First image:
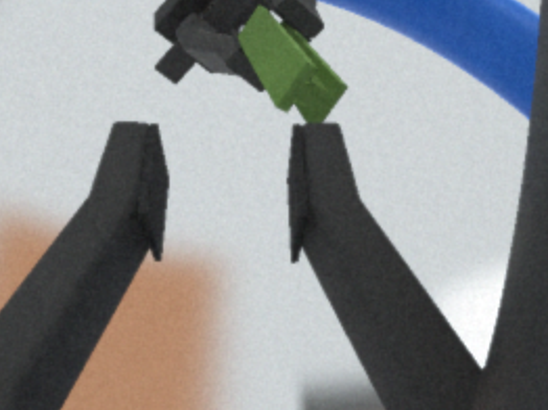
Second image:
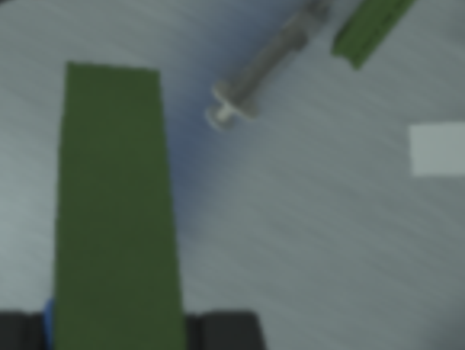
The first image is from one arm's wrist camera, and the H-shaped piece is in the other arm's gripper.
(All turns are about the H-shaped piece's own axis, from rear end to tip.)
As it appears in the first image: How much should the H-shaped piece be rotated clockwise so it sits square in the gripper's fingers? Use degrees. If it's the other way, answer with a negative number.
8
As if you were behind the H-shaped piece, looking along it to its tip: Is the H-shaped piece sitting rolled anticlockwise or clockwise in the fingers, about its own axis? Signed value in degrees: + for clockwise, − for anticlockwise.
8
